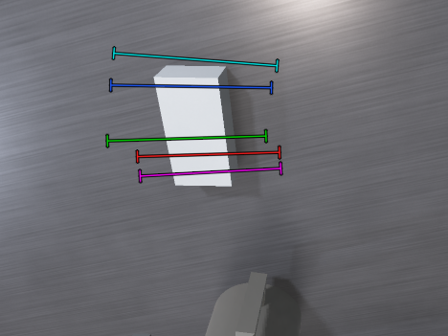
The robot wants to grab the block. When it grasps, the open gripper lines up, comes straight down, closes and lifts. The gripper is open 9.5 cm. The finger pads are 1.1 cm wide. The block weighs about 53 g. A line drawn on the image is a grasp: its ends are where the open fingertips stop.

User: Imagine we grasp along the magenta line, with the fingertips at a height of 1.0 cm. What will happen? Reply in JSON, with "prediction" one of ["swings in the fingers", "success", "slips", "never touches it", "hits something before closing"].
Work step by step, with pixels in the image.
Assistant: Open fingertips: (140, 176) and (280, 168)
Way in: clear.
The fingers overlap it by 1.3 cm from their tips.
Width at the pads: 3.6 cm
Once gripped, the pads press on it head-on.
Weight: about 53 g
Center of mass: (199, 127), 3.3 cm horizontally from the middle of where it's gripped
The pads can hold that.
Answer: {"prediction": "success"}
